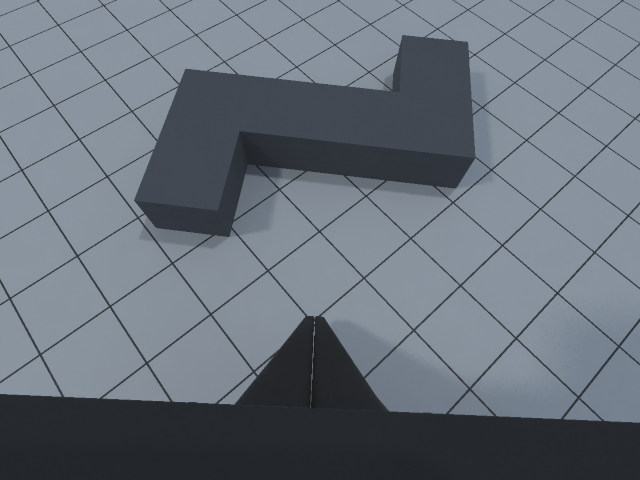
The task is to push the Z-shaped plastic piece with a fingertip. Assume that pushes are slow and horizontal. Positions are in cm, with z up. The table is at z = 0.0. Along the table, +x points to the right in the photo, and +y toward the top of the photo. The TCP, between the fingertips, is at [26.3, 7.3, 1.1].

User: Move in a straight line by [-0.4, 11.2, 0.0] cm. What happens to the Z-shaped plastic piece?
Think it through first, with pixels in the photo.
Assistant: The push goes from [314, 320] to [307, 66].
In the photo, it goes mostly up.
The center of mass is at [321, 129].
The push's line passes left of the center of mass.
Pushing up, left of the center of mass, turns it clockwise.
Answer: It slides, and turns clockwise by about 25° (seen from above).

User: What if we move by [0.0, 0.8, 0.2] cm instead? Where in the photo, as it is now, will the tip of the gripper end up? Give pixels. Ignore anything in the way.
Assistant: [315, 294]
